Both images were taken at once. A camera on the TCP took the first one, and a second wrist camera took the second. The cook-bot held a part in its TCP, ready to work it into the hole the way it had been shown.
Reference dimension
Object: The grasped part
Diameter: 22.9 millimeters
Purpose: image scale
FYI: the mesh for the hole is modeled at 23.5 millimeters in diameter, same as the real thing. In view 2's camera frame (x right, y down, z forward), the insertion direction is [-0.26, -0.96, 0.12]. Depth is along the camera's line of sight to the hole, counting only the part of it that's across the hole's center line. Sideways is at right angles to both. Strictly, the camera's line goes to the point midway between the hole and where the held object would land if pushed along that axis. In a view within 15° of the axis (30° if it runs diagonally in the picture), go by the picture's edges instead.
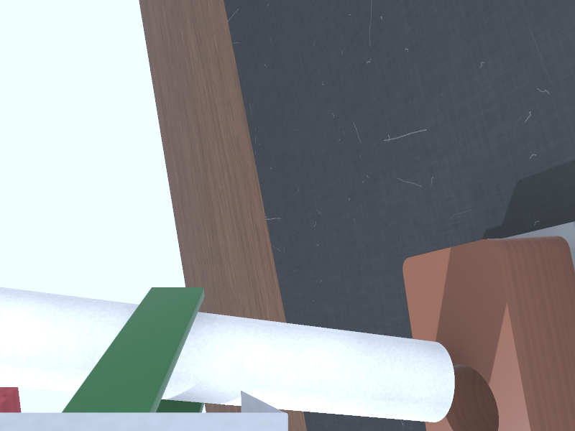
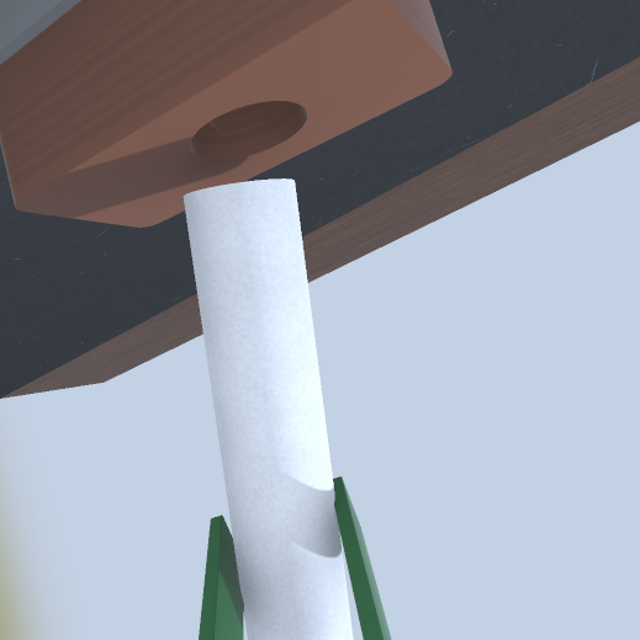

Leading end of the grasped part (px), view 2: (238, 189)
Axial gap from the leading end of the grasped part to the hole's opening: 8 mm
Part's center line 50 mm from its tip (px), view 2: (271, 426)

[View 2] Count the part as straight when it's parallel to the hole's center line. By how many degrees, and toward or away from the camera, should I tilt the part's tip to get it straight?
12 degrees, away from the camera.

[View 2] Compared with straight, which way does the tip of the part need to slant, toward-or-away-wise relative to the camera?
Away from the camera
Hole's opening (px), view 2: (248, 132)
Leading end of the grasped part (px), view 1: (432, 381)

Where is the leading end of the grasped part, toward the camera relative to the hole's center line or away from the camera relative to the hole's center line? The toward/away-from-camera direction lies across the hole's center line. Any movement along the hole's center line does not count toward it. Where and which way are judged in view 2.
Away

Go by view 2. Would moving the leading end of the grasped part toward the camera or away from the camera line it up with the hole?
Toward
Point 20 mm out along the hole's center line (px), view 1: (412, 417)
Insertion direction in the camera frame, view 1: [0.91, -0.02, 0.40]
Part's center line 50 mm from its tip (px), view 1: (270, 363)
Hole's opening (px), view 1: (468, 405)
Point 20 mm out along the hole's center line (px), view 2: (276, 229)
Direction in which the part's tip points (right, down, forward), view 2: [-0.14, -0.99, -0.10]

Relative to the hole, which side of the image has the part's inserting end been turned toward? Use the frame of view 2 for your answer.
Right

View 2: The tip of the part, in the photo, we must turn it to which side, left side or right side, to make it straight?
left
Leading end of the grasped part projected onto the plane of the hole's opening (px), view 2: (229, 153)
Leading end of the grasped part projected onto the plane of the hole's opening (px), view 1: (453, 377)
